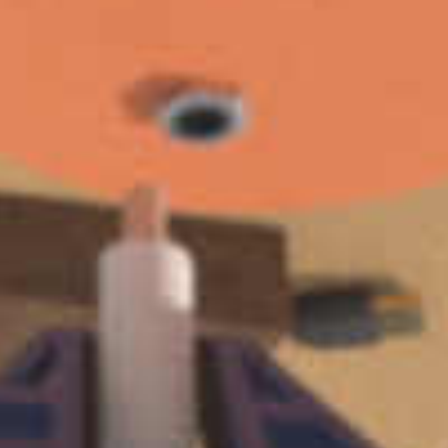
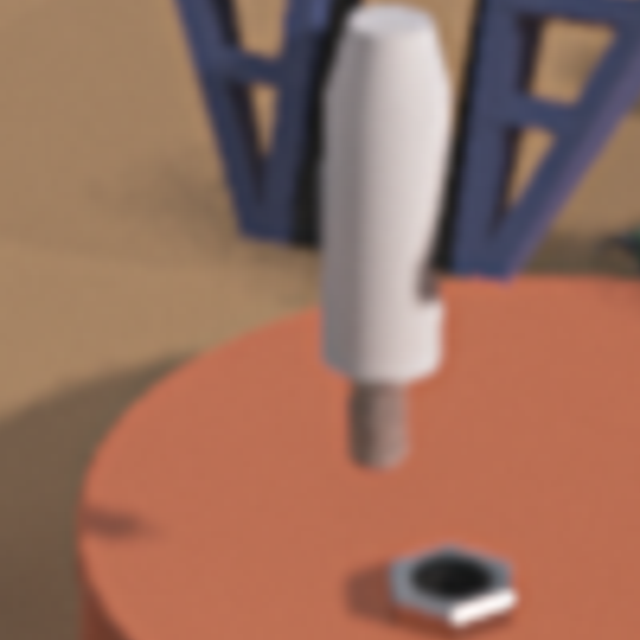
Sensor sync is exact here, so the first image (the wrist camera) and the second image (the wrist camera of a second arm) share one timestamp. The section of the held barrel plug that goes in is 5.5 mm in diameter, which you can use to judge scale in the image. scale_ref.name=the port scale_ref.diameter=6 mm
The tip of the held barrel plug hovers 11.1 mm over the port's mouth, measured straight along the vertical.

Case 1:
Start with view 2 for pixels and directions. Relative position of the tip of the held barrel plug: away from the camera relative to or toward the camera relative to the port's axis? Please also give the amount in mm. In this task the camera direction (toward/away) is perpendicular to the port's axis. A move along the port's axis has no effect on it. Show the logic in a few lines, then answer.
View 2: leading end at (374, 461), port at (452, 577)
View 1: leading end at (143, 190), port at (201, 123)
Let g be the gap along the axis, d the offset away from view 2's camera, and s the offset to the right in view 2
s ≈ -7.4 mm
In view 2 it looks 10.5 mm out along the axis: 0.84 g + 0.54 d + 0.01 s = 10.5
In view 1 it looks 8.3 mm out along the axis: 0.81 g - 0.58 d - 0.09 s = 8.3
Solving: g = 11.1 mm, d = 2.3 mm
Answer: 2.3 mm away
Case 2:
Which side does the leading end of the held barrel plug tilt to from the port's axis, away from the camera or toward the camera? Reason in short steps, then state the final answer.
Leading end at (374, 461)
30 mm back along its center line: (385, 164)
If it were straight, that would be at (379, 171)
The difference has a component of 7.8 px away from the camera
At about 5.04 px/mm, that's 7.8 / 5.04 = 1.5 mm
Its tail end leans asin(1.5 / 30) = 3° that way, so its leading end points toward the camera
Answer: toward
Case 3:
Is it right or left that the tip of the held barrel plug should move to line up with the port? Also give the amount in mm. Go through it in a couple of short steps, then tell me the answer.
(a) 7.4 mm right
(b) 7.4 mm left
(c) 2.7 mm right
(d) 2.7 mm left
Leading end at (374, 461), port at (452, 577)
Gap along the axis ≈ 11.1 mm
Pushed straight in, it lands at (373, 562)
Its miss has a component of 79.1 px left
Scale that way ≈ 10.66 px/mm
Offset = 79.1 / 10.66 = 7.4 mm
Answer: a
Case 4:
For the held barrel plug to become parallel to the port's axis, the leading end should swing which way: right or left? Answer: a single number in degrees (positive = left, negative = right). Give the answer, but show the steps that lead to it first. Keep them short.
Leading end at (374, 461)
30 mm back along its center line: (385, 164)
If it were straight, that would be at (379, 171)
The difference has a component of 6.2 px right
At about 11.28 px/mm, that's 6.2 / 11.28 = 0.5 mm
Its tail end leans asin(0.5 / 30) = 1° that way, so its leading end points left
Answer: -1
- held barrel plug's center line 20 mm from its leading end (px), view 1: (145, 326)
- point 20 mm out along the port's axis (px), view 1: (206, 253)
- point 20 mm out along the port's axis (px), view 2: (457, 392)
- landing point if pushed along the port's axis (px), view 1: (143, 121)
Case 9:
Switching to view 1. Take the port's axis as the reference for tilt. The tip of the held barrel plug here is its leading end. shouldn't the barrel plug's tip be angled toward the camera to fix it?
yes
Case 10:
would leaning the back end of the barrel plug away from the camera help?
yes
